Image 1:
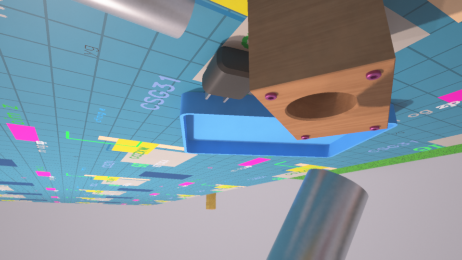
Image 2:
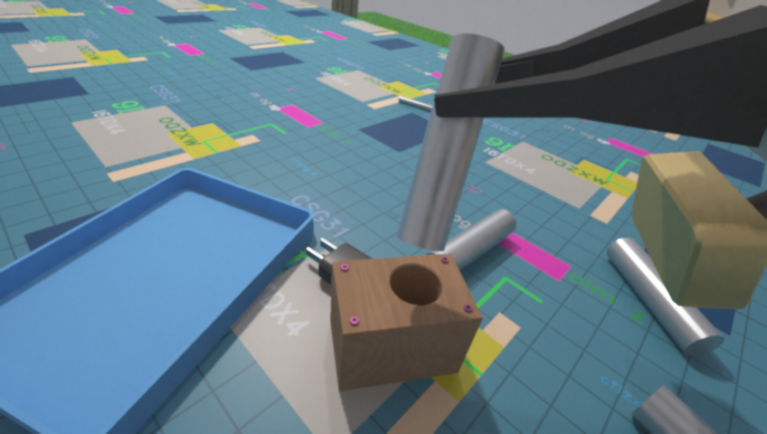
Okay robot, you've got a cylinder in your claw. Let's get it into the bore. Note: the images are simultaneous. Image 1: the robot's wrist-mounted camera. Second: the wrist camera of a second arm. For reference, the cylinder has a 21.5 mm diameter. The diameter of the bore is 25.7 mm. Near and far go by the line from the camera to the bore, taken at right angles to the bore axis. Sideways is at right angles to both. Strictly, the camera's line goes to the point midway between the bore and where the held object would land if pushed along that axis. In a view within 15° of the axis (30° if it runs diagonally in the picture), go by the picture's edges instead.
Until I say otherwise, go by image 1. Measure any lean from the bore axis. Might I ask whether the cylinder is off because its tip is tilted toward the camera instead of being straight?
No
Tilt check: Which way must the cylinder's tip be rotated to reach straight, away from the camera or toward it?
The tip must be rotated 13° toward the camera.
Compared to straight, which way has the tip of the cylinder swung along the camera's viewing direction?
Away from the camera
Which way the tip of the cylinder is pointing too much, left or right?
It points too much to the right.
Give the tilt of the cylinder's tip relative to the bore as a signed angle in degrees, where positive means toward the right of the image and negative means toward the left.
+27°
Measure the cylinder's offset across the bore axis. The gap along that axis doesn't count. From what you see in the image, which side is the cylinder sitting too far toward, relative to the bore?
The right
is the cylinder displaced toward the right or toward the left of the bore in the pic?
toward the right
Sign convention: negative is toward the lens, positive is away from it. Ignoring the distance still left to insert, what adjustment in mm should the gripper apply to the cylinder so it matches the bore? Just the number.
-3.5
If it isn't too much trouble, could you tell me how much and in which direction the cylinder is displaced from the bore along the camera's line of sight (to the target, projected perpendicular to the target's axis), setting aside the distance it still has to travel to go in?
3.5 mm away from the camera
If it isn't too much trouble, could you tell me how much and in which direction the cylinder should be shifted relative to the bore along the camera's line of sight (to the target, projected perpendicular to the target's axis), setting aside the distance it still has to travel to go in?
3.5 mm toward the camera
